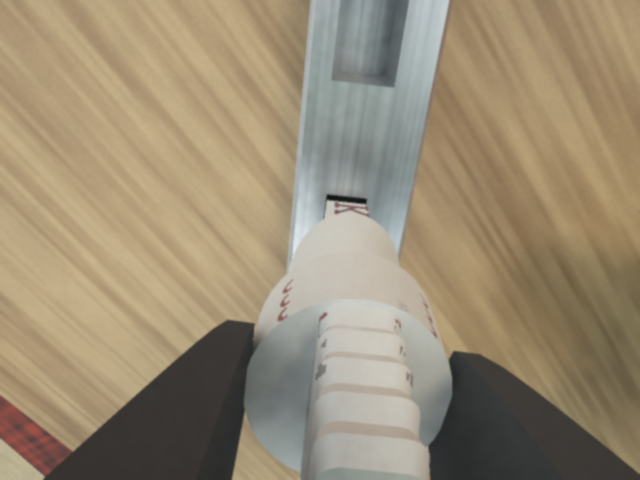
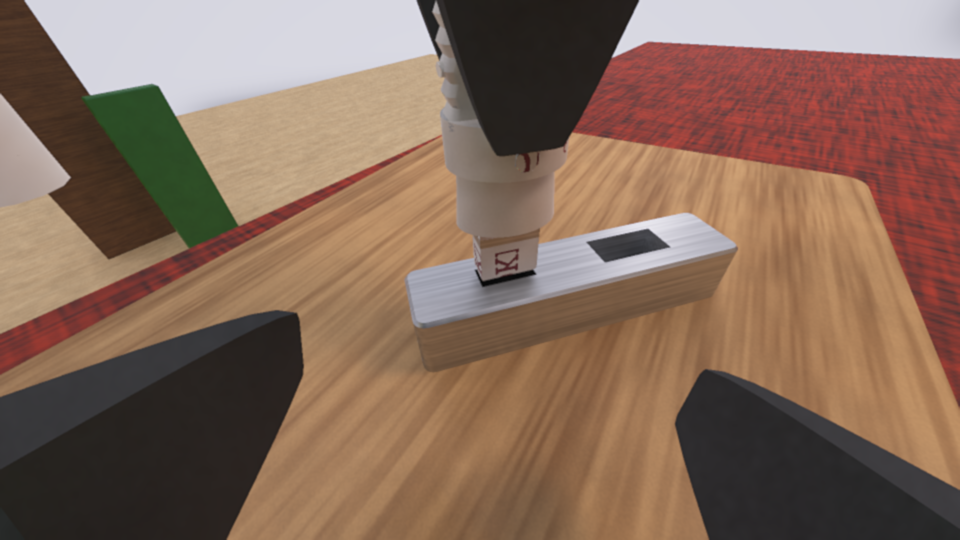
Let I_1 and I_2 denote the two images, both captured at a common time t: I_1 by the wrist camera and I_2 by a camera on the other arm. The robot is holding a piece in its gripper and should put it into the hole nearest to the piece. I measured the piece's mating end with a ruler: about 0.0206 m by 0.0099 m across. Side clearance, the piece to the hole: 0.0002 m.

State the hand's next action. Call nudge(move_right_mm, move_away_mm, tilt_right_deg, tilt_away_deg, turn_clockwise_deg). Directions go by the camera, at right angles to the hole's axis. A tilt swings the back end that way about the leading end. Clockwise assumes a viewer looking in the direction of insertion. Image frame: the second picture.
nudge(0.1, 0.0, 0, 0, 0)

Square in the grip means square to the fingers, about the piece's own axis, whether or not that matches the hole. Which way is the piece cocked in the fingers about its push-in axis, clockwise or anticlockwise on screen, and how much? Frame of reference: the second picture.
anticlockwise, 2°
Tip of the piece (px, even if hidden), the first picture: (341, 239)
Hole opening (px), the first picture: (341, 234)
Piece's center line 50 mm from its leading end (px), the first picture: (345, 376)
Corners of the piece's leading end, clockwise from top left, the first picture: (327, 201), (365, 205), (354, 274), (319, 270)
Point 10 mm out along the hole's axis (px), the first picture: (342, 252)
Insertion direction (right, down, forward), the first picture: [0.03, -0.44, 0.90]
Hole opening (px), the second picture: (505, 272)
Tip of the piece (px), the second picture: (504, 266)
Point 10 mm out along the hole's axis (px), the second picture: (505, 250)
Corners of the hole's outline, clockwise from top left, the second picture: (474, 269), (526, 258), (536, 274), (482, 287)
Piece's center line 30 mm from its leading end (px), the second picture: (505, 193)
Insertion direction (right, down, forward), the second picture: [0.04, 0.76, 0.65]
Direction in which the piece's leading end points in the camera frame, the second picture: [0.04, 0.76, 0.65]
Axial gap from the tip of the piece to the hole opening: 2.6 mm
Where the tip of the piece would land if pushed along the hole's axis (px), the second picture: (504, 272)
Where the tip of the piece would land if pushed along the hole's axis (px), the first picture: (341, 234)

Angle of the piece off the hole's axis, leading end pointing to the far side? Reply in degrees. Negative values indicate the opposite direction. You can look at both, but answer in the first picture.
0
